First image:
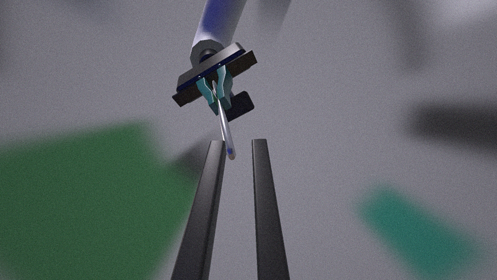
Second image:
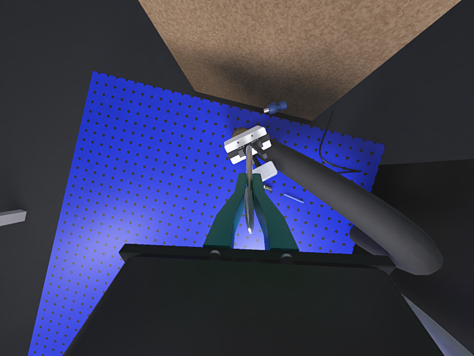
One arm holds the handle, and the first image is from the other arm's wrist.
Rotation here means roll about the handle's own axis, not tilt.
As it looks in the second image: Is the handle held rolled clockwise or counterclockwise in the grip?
Counterclockwise
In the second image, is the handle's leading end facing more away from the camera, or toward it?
Away
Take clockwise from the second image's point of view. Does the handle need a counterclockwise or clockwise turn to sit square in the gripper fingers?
Clockwise
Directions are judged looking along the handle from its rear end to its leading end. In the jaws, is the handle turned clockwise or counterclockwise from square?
Counterclockwise
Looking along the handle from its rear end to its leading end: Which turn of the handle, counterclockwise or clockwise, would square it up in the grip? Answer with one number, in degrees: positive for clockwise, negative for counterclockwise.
11
